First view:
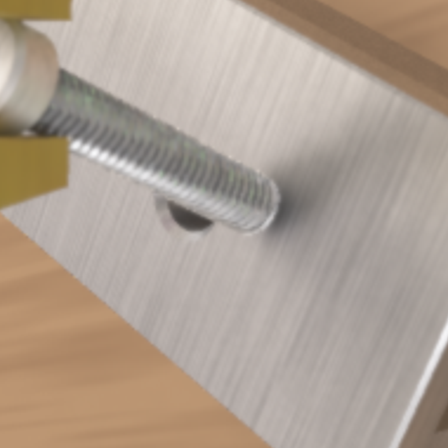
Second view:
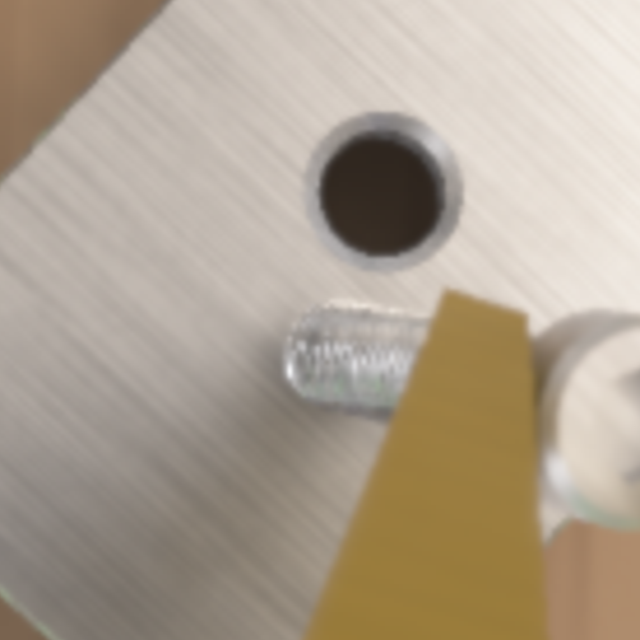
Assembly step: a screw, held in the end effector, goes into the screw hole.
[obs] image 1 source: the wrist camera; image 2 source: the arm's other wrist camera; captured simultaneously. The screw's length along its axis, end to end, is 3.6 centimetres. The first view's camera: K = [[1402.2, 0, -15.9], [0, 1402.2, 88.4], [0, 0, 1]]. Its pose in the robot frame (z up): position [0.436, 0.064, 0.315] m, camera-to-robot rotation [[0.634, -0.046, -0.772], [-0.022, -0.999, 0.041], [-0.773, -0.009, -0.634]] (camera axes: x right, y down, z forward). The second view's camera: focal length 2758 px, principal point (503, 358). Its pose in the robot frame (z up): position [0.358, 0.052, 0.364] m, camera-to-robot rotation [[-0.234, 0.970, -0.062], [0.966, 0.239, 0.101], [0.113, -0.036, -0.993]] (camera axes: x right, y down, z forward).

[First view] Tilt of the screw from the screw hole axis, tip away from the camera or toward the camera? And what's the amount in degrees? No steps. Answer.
Away, 4°
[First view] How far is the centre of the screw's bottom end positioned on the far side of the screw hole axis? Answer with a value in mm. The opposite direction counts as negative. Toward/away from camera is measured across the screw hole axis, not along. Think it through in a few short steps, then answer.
Tip at (254, 205), screw hole at (186, 196)
Gap along the axis ≈ 1.1 mm
Pushed straight in, it lands at (261, 204)
Its miss has a component of 74.1 px toward the camera
Scale that way ≈ 7.96 px/mm
Offset = 74.1 / 7.96 = 9.3 mm
Answer: -9.3
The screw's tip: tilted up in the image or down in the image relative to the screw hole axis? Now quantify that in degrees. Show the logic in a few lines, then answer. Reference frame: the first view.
Tip at (254, 205)
30 mm back along its center line: (31, 93)
If it were straight, that would be at (7, 221)
The difference has a component of 126.5 px up in the image
At about 12.59 px/mm, that's 126.5 / 12.59 = 10.0 mm
Its rear end leans asin(10.0 / 30) = 19° that way, so its tip points down in the image
Answer: Down, 19°
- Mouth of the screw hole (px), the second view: (383, 191)
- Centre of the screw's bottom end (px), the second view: (333, 353)
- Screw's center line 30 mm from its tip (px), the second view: (579, 409)
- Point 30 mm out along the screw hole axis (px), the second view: (430, 127)
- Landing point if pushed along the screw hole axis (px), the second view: (332, 354)
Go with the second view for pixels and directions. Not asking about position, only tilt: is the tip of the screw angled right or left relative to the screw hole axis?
Left
